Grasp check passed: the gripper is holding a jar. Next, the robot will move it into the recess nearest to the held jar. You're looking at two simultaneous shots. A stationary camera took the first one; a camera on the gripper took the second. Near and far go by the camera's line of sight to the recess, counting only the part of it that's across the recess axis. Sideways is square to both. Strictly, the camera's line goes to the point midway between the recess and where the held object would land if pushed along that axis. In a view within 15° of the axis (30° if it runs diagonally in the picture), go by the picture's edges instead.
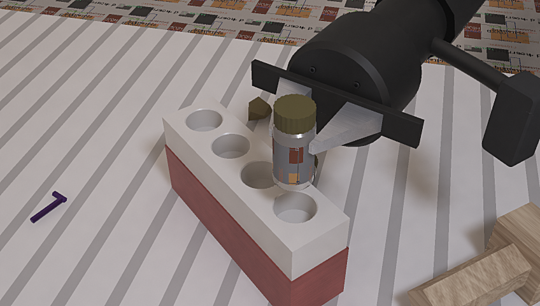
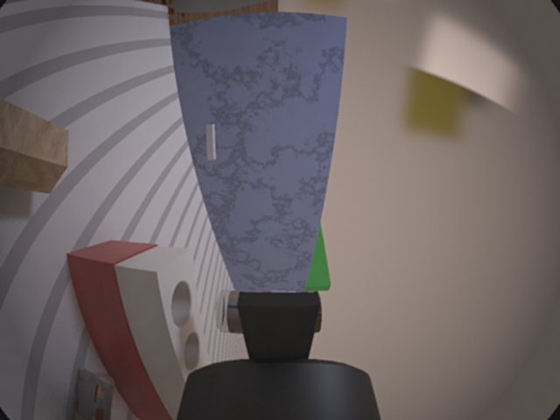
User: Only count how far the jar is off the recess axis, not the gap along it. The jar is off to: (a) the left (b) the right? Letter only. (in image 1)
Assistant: a
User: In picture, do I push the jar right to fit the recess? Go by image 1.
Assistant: Yes
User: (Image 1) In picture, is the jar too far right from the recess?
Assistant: No
